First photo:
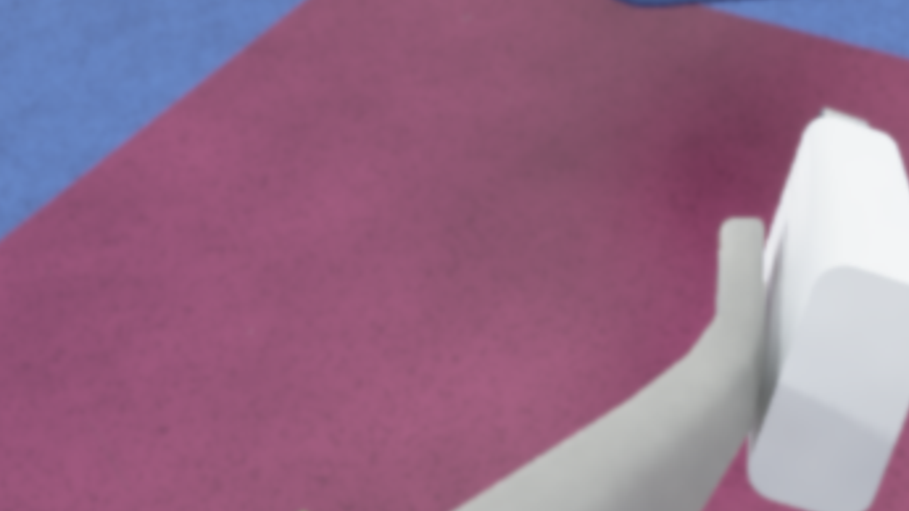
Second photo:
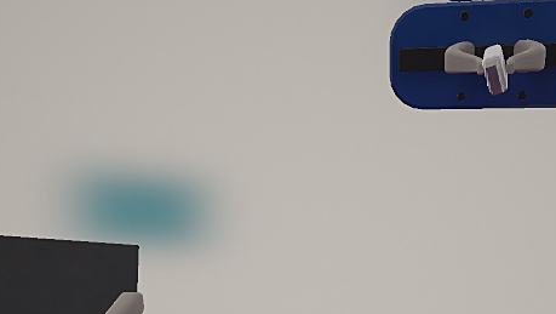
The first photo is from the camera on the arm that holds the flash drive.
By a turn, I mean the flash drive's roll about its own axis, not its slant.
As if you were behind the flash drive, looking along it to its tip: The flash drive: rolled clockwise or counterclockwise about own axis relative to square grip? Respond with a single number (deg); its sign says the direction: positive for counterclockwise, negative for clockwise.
-18.0
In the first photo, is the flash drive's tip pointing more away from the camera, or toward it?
Away
